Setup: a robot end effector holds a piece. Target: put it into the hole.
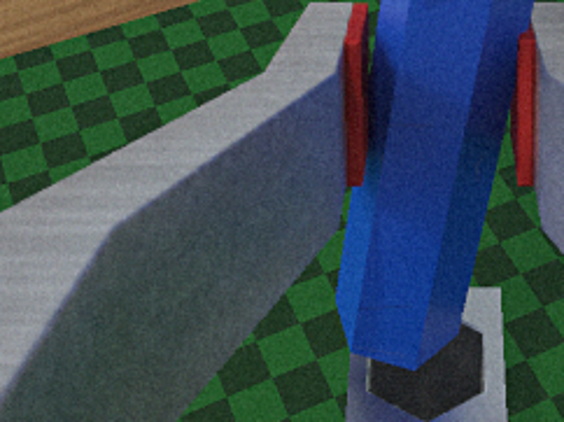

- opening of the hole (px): [426, 359]
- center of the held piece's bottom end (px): [396, 316]
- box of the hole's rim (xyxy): [369, 308, 484, 416]
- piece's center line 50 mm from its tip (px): [450, 32]
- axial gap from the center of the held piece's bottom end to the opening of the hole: 6.5 mm
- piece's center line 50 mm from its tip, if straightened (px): [388, 41]
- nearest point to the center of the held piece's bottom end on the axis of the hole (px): [426, 330]
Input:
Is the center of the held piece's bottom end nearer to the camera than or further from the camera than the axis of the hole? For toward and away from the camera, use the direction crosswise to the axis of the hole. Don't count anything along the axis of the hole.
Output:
further
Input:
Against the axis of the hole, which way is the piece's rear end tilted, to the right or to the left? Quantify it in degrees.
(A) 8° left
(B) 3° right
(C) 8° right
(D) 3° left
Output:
C
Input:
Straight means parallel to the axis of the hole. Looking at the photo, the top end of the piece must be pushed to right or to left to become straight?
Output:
left
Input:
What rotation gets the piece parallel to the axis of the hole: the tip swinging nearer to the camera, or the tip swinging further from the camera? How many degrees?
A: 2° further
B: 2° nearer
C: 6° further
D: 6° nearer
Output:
A
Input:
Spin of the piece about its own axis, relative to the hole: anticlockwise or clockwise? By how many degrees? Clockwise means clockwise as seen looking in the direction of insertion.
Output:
anticlockwise, 18°
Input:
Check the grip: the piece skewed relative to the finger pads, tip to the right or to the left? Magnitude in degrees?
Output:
left, 8°
